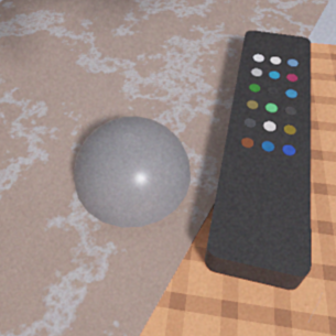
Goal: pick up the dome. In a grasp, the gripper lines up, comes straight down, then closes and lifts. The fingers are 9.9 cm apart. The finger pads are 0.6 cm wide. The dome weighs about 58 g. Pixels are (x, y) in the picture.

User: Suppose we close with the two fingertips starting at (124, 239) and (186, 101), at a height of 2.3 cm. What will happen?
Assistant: It slips out of the fingers as they lift.
